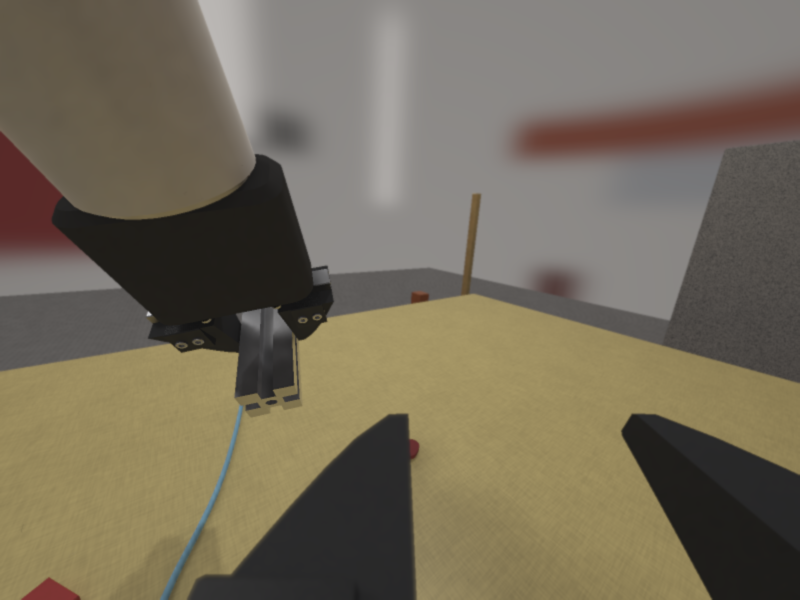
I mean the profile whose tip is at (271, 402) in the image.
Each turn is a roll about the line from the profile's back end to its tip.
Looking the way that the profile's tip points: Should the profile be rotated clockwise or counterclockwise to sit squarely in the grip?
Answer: clockwise
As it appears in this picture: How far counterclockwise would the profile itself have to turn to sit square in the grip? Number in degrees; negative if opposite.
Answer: 5
